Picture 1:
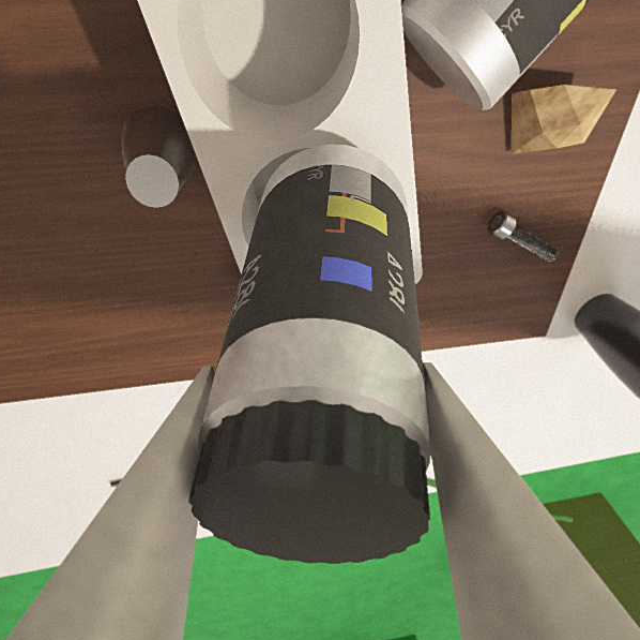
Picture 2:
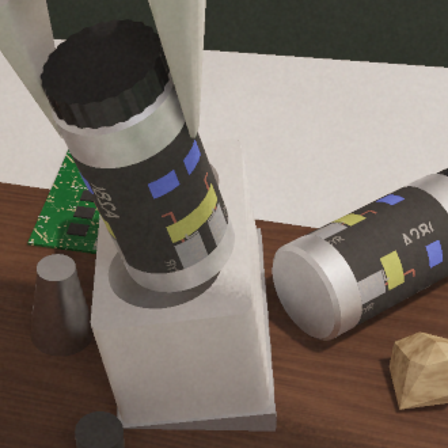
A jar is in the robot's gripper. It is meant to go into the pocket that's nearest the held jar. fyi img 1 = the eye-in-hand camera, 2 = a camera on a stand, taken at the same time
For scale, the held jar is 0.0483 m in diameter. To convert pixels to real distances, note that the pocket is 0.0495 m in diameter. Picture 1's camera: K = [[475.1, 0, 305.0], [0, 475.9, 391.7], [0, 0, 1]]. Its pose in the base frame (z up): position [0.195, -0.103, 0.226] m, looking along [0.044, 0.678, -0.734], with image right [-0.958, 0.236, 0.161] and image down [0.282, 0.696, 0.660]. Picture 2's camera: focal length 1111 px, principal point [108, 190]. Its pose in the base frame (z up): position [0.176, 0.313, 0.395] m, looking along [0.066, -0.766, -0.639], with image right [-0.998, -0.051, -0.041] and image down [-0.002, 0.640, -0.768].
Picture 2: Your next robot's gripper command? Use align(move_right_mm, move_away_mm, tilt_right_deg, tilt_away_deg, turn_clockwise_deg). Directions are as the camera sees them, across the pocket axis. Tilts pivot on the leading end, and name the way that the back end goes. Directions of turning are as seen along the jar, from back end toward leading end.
align(-8.3, -2.0, 7, 5, 0)
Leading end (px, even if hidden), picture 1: [333, 216]
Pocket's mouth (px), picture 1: [312, 224]
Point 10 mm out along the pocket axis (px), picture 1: [312, 237]
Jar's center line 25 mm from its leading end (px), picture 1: [329, 262]
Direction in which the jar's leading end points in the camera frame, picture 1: [0.08, -0.78, 0.62]
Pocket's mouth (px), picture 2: [164, 266]
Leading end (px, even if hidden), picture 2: [180, 249]
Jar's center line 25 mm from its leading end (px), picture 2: [164, 211]
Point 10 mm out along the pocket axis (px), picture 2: [160, 249]
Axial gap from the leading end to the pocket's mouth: 5.3 mm
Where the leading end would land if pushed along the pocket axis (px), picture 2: [182, 258]
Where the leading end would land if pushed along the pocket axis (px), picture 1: [332, 209]
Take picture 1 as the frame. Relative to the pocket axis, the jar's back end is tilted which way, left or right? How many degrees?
4.8 degrees left
